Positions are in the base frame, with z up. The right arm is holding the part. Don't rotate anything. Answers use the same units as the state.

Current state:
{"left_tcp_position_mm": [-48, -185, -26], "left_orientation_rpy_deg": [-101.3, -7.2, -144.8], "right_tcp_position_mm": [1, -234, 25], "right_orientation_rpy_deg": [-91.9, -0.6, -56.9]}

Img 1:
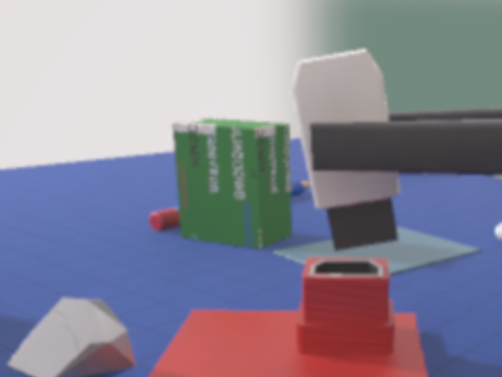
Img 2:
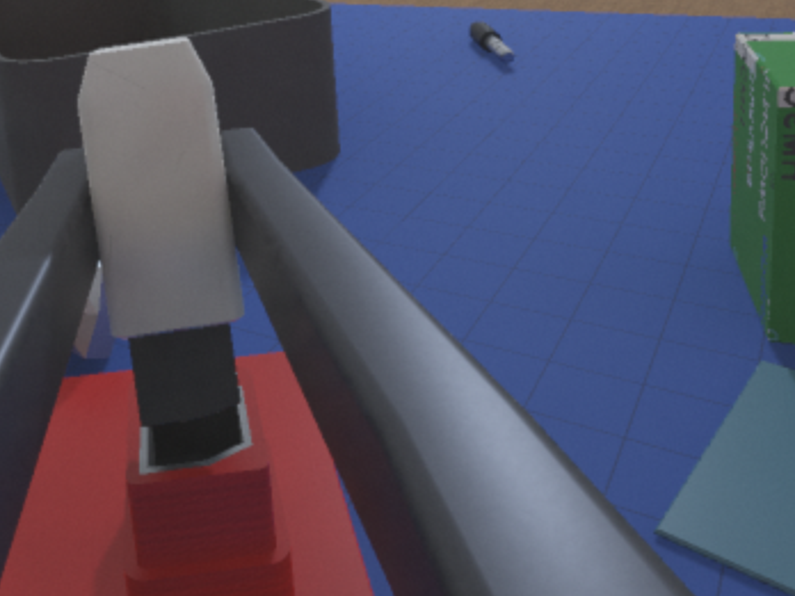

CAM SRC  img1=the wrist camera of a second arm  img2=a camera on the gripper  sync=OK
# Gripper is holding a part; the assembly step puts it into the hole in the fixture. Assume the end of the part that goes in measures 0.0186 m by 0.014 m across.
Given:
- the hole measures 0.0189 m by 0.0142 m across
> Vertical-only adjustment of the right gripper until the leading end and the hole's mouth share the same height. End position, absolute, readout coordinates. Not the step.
[1, -234, 16]
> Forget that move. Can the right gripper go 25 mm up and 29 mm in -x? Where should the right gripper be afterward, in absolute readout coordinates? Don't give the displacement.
[-28, -234, 50]
